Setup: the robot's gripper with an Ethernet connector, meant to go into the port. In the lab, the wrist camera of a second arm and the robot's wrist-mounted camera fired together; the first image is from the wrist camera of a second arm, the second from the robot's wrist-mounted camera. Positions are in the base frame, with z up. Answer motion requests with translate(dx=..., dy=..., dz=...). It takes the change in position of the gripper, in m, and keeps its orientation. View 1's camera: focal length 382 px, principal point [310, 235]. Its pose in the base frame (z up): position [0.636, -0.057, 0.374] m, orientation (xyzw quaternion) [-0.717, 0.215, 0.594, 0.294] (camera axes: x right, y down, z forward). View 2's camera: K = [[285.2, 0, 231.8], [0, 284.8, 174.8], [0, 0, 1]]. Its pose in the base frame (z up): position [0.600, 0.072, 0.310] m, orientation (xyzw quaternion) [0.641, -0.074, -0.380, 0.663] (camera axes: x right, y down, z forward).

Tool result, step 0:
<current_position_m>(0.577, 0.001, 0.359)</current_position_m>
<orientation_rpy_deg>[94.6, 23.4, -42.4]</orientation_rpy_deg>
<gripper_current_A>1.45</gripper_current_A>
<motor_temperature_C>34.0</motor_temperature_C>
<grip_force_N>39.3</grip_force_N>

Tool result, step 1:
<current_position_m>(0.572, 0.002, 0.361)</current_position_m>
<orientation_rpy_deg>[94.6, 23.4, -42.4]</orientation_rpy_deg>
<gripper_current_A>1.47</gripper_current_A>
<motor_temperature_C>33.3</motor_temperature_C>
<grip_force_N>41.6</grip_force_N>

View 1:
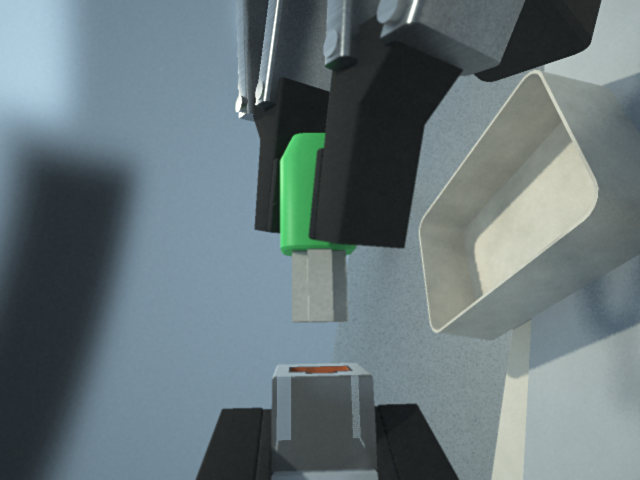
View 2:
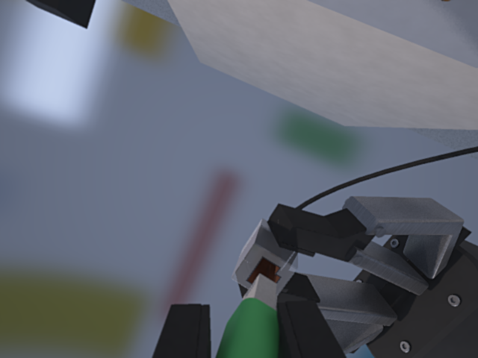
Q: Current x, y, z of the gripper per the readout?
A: (0.572, 0.002, 0.361)
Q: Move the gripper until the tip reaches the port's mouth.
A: translate(dx=-0.005, dy=-0.008, dz=-0.001)
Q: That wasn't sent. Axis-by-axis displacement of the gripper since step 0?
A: (-0.005, 0.001, 0.002)
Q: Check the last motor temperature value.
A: 33.3 C
